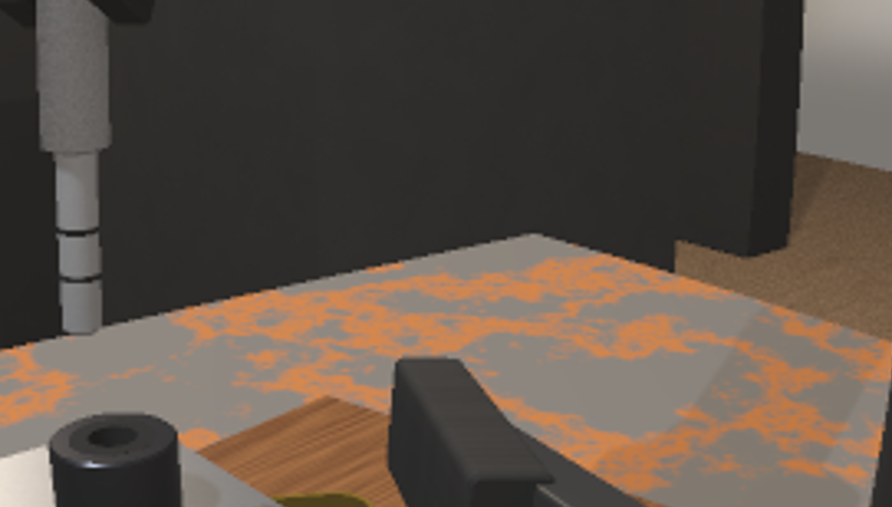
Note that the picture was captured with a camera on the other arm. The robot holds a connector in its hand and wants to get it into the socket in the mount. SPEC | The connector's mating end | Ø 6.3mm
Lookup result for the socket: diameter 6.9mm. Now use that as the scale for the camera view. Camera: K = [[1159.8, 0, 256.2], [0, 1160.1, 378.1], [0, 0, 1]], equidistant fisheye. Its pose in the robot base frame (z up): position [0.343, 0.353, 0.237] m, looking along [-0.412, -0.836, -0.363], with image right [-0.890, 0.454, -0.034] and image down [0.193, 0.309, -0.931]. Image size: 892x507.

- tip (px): (83, 331)
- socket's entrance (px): (112, 436)
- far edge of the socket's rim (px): (111, 426)
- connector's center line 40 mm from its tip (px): (73, 80)
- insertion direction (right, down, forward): [0.03, 0.93, 0.36]
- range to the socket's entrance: 15.8 cm
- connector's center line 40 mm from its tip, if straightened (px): (63, 80)
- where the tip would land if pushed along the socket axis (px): (85, 360)
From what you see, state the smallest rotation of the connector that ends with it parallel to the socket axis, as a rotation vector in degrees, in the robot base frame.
[2, 2, 0]
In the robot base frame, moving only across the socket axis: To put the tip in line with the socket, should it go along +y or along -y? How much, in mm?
+y, 30.6 mm
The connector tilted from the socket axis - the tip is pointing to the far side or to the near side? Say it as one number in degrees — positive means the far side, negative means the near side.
1
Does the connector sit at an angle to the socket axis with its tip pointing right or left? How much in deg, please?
left, 2°
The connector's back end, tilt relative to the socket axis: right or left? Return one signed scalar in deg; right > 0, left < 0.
2
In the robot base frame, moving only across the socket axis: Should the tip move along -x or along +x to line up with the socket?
+x
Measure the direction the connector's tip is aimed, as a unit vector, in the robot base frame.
[0.03, -0.03, -1.00]
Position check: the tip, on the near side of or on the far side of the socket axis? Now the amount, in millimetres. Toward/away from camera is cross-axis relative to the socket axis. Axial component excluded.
far side, 31.2 mm
